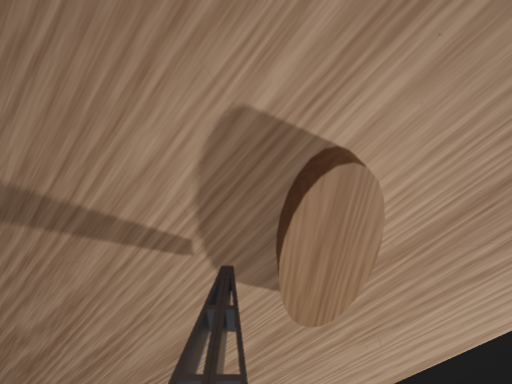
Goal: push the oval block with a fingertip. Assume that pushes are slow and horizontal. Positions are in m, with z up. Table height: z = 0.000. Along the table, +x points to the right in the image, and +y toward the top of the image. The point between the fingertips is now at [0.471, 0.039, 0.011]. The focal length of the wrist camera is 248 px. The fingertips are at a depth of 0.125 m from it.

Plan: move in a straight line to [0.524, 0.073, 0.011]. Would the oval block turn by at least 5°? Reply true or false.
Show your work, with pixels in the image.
The push goes from [228, 273] to [344, 216].
In the image, it goes mostly right.
The center of mass is at [322, 246].
The push's line passes above the center of mass.
Pushing right, above the center of mass, turns it clockwise.
Answer: true
